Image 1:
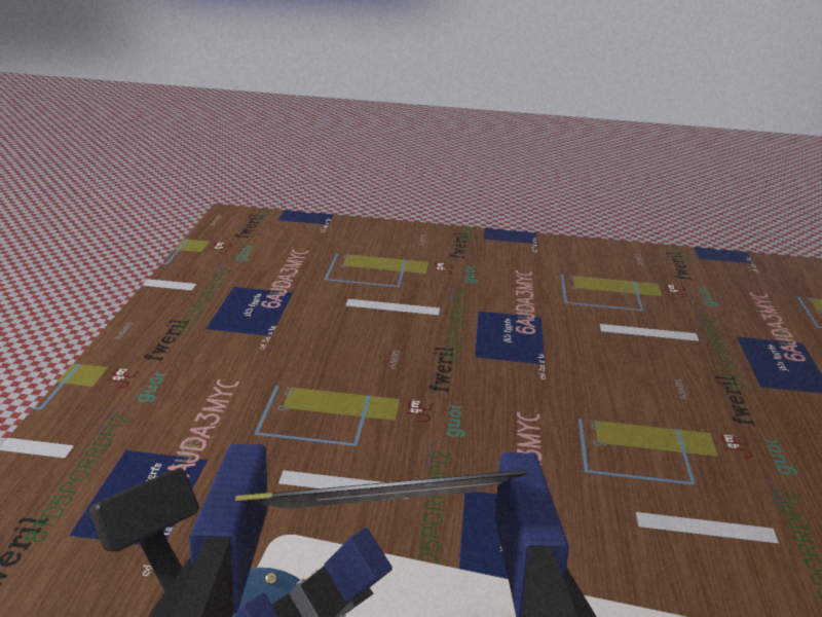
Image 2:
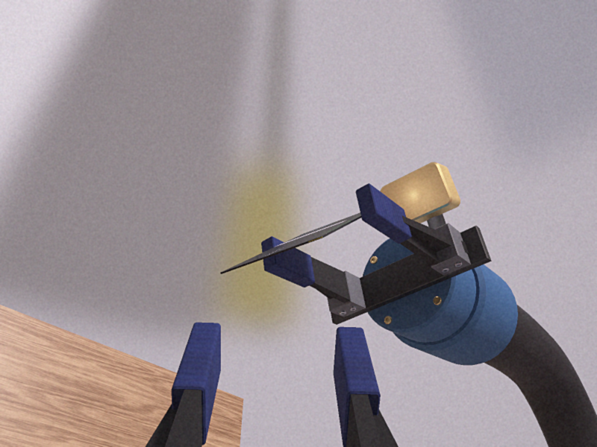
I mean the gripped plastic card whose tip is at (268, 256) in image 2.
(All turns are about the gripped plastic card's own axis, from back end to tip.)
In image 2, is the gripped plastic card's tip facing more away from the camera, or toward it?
toward
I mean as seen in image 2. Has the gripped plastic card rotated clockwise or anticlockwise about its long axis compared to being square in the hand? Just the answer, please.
clockwise
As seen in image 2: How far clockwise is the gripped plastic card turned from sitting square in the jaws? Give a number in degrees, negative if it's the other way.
7
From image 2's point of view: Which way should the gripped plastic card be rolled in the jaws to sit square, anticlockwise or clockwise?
anticlockwise
